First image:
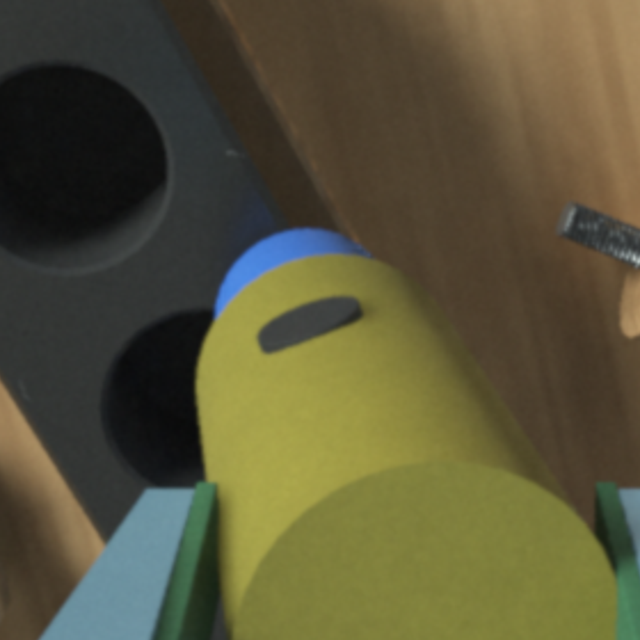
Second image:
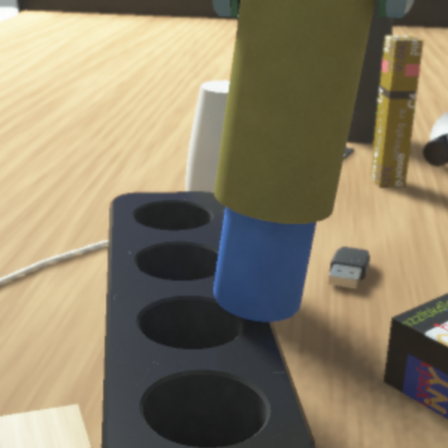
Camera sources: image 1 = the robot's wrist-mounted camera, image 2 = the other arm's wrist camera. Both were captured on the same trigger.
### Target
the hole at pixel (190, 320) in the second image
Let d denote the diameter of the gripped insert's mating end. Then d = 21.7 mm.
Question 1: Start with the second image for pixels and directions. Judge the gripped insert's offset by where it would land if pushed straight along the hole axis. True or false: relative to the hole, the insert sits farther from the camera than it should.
True

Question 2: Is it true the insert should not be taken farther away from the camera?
Yes

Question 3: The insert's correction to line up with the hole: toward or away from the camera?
Toward

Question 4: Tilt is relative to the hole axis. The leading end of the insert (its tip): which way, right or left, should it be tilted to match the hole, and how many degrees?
Right, 6°

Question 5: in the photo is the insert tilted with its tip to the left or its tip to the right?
left

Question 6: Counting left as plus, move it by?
16 mm

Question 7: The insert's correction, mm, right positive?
-16 mm

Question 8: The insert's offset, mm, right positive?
16 mm
